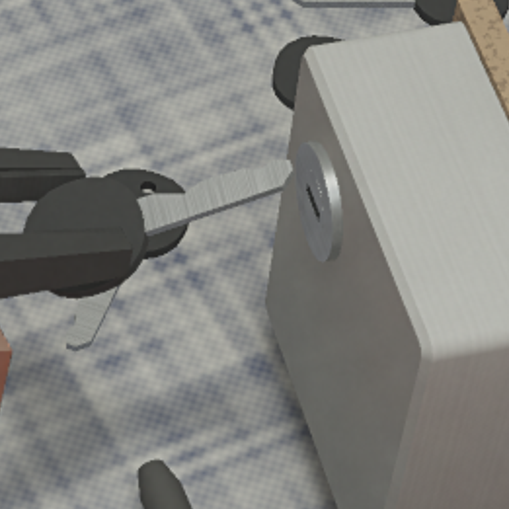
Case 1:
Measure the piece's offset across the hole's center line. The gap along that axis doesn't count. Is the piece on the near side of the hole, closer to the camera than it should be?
Yes
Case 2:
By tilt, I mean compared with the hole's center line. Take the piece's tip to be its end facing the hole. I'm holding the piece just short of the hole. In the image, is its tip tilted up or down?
Up
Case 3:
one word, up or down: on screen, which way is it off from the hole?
up
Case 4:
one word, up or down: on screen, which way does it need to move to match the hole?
down
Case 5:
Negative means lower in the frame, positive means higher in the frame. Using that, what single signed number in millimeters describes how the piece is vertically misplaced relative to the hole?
+8.1 mm
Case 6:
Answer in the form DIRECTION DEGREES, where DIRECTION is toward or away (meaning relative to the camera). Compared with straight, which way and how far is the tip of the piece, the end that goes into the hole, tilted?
toward 19
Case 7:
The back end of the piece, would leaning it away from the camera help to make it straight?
No
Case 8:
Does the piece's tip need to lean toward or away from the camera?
It needs to lean away from the camera.
